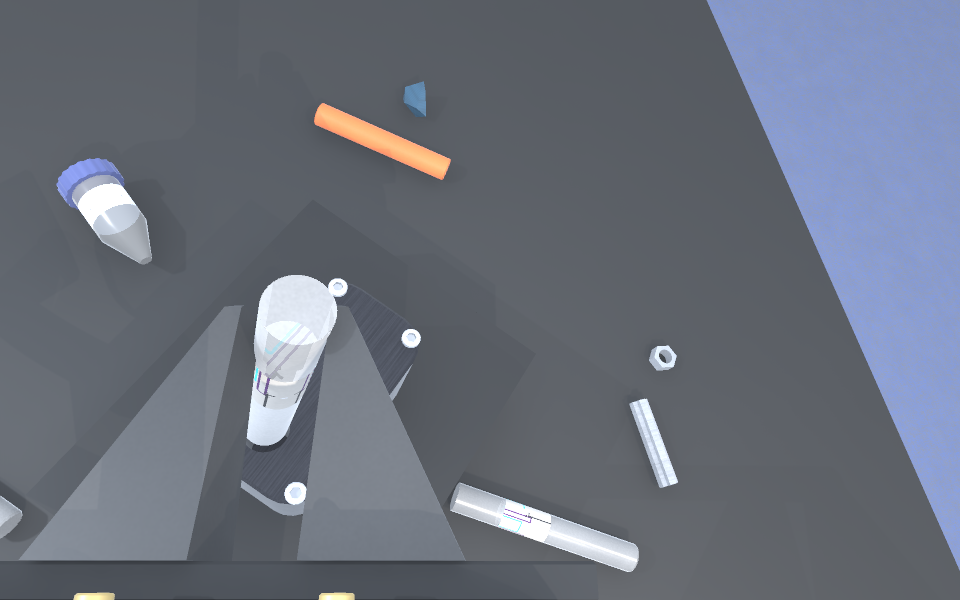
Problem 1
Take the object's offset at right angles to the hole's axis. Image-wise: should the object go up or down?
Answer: Down
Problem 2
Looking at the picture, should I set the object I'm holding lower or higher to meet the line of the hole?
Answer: lower
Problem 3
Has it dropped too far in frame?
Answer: No
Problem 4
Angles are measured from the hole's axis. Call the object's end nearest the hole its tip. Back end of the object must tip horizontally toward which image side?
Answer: Left
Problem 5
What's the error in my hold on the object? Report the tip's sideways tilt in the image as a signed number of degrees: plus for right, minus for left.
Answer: -6°
